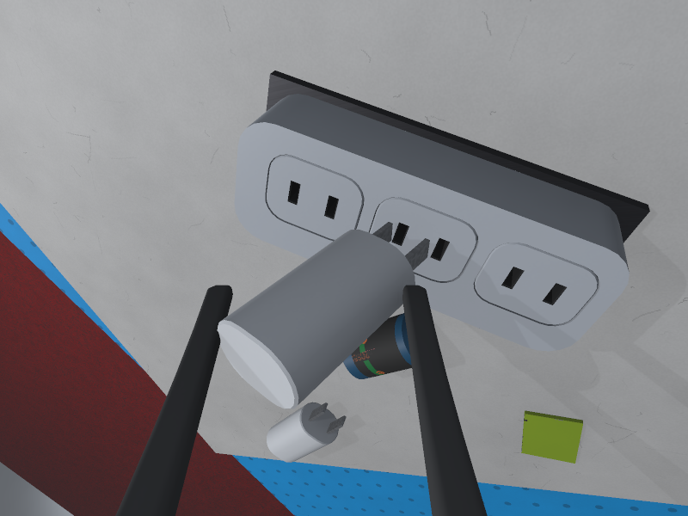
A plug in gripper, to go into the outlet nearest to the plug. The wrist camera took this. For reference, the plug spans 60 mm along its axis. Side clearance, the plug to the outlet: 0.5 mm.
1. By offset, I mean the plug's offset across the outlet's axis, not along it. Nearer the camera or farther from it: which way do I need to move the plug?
Farther from it.
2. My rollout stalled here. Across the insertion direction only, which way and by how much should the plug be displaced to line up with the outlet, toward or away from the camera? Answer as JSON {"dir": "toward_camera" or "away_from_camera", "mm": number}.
{"dir": "away_from_camera", "mm": 3}
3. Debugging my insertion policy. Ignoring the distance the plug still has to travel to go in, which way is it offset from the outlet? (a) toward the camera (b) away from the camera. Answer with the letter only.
a
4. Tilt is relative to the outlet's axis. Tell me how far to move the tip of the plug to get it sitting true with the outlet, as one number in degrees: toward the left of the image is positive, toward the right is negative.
21°
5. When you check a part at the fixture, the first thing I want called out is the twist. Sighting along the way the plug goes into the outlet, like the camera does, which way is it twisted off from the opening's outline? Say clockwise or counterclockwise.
counterclockwise
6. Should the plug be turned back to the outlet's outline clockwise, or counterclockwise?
clockwise
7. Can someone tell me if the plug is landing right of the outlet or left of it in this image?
It's landing left of it.
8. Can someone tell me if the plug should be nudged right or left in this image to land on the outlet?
It should be nudged right.
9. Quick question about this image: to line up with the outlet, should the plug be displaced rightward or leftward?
It should be displaced rightward.
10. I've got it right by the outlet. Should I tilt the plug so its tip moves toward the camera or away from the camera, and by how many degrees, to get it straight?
Tip away from the camera, 4°
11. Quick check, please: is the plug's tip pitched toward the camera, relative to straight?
Yes
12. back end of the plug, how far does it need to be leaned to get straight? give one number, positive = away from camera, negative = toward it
-4°
